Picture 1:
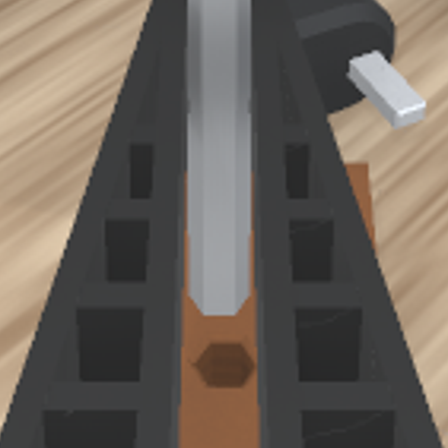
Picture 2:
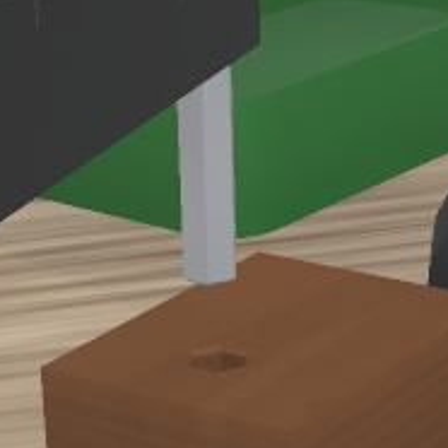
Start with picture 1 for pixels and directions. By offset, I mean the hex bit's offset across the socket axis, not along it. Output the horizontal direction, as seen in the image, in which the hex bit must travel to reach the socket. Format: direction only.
right
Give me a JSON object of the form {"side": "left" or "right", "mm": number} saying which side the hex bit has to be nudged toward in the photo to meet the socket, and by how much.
{"side": "right", "mm": 1}
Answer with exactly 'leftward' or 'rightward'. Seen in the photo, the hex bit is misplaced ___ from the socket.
leftward
